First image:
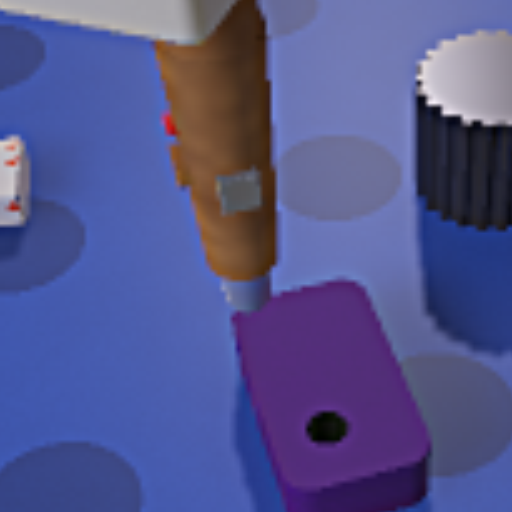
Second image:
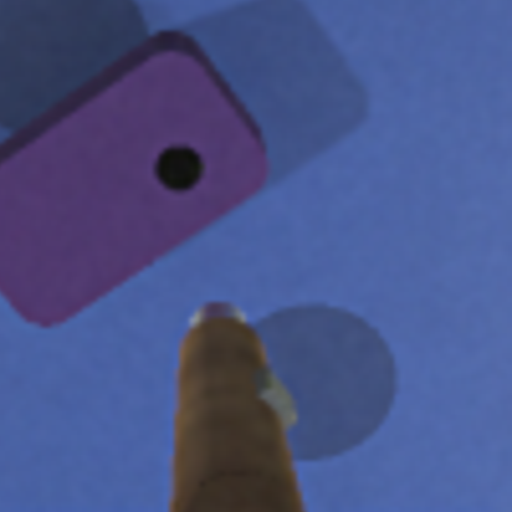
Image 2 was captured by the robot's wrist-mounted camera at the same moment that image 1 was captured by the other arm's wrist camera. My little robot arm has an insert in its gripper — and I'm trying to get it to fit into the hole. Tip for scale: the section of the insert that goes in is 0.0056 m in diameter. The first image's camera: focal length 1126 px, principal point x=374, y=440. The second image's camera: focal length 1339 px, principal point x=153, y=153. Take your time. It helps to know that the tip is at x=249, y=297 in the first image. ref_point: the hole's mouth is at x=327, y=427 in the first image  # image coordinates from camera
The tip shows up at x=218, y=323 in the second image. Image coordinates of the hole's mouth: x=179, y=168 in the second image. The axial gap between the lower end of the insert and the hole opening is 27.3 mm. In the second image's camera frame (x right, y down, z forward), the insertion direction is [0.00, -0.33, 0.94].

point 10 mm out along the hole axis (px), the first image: x=323, y=381
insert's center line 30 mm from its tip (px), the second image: x=234, y=486
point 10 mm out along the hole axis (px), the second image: x=180, y=198
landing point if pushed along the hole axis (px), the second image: x=208, y=223
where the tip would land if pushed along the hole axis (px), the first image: x=270, y=435

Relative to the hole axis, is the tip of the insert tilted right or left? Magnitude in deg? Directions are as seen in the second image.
0°

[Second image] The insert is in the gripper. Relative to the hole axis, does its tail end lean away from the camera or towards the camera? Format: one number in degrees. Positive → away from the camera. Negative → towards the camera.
0

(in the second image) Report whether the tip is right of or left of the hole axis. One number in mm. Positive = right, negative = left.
3

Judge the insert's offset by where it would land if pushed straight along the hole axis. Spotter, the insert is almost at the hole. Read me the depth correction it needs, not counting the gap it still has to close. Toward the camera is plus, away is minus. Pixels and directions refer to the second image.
+7 mm

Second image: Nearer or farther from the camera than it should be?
farther
